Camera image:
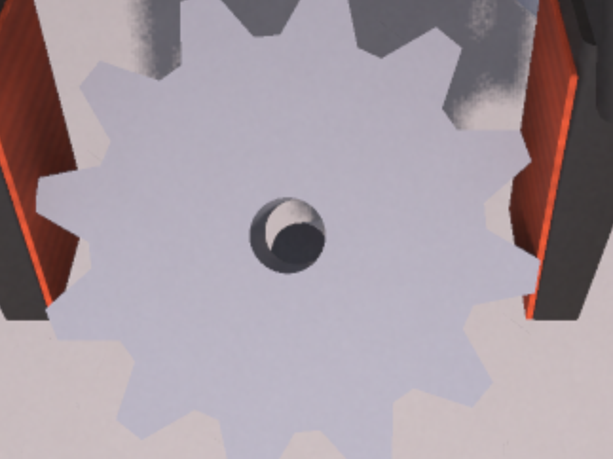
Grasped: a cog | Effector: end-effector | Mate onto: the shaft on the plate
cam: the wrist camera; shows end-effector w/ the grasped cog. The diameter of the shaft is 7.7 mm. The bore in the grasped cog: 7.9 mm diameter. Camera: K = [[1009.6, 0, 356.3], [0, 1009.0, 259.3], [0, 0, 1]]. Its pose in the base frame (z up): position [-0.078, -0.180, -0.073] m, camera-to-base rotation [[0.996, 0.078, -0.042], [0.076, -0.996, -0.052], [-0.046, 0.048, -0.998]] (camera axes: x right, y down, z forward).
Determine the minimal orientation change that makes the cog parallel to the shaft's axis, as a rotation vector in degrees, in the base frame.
[0, -3, 0]
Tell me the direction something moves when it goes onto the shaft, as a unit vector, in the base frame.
[0.00, 0.00, -1.00]
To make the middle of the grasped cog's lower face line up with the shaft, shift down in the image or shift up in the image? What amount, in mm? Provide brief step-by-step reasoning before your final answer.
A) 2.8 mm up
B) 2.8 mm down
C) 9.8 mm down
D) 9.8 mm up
Leading end at (297,232), shaft at (300,251)
Gap along the axis ≈ 10.3 mm
Pushed straight on, it lands at (305,230)
Its miss has a component of 21.2 px up in the image
Scale that way ≈ 7.61 px/mm
Offset = 21.2 / 7.61 = 2.8 mm
Answer: B
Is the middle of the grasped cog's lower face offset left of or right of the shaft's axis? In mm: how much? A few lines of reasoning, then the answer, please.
Leading end at (297,232), shaft at (300,251)
Gap along the axis ≈ 10.3 mm
Pushed straight on, it lands at (305,230)
Its miss has a component of 5.7 px right
Scale that way ≈ 7.59 px/mm
Offset = 5.7 / 7.59 = 0.8 mm
Answer: Right, 0.8 mm
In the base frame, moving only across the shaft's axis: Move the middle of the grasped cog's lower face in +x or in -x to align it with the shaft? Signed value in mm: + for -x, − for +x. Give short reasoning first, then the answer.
Move right ≈ -0.8 mm, along [1.00, 0.08, 0.00]
Move down in the image ≈ 2.8 mm, along [0.08, -1.00, 0.00]
x: -0.8 × 1.0 + 2.8 × 0.08 = -0.6 mm
Answer: 0.6
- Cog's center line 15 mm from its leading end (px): (289,234)
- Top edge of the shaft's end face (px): (300,222)
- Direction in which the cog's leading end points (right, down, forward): [0.00, -0.05, 1.00]
